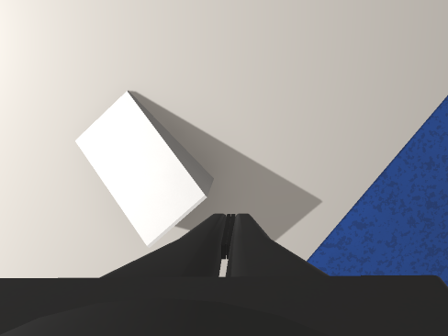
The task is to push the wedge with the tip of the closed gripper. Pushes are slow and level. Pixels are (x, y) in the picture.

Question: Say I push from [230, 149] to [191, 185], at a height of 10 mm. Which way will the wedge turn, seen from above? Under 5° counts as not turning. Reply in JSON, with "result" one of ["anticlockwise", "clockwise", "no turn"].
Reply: {"result": "clockwise"}
